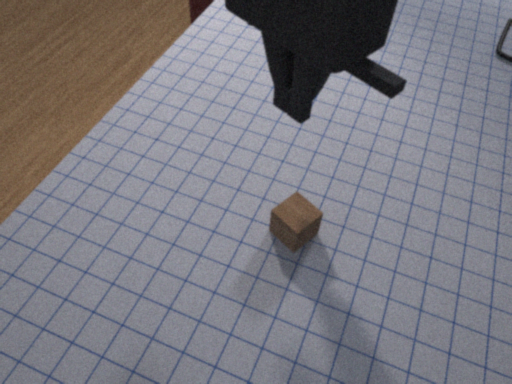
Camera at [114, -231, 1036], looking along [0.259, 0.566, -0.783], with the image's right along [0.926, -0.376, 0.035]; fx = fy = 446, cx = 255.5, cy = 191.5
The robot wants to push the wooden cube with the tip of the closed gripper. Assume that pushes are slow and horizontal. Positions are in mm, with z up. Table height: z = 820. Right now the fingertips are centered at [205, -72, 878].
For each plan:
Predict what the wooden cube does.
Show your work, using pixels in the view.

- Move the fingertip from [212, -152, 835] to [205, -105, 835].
Center of mass: [295, 222]
Path: [361, 271] to [309, 205]
Looking along the push, its line passes 11 mm right of the center of mass.
Pushing on the right turns it counterclockwise.
Answer: It slides, and turns counterclockwise by about 60° (seen from above).
